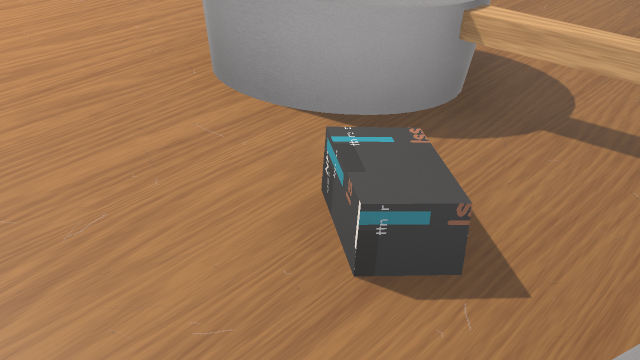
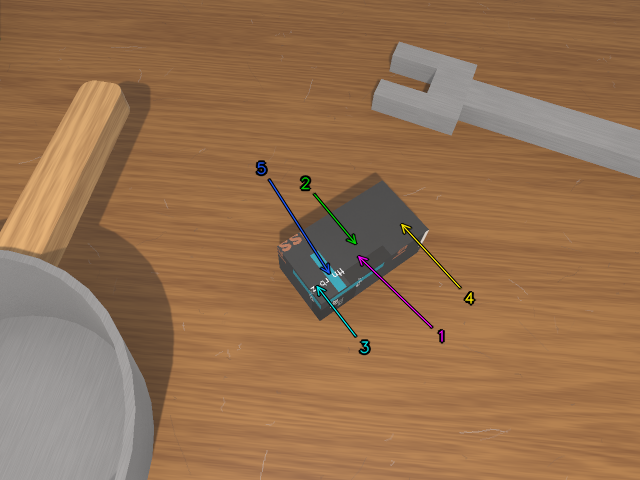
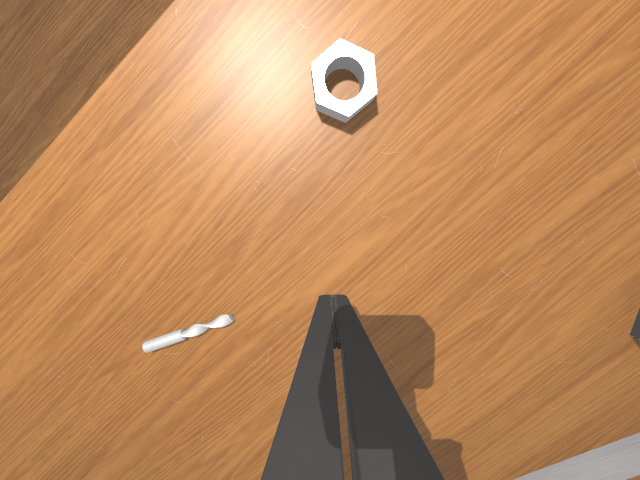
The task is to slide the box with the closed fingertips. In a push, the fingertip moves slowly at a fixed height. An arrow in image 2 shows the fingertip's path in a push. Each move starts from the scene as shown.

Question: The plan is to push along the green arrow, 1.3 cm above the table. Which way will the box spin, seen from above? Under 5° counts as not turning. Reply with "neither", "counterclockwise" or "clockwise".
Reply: clockwise

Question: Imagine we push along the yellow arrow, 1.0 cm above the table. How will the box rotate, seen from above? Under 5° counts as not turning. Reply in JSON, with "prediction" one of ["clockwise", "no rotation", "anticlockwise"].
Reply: {"prediction": "anticlockwise"}

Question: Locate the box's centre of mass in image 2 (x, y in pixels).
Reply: [351, 249]

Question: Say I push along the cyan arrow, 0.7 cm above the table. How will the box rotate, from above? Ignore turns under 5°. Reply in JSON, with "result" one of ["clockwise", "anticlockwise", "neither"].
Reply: {"result": "clockwise"}
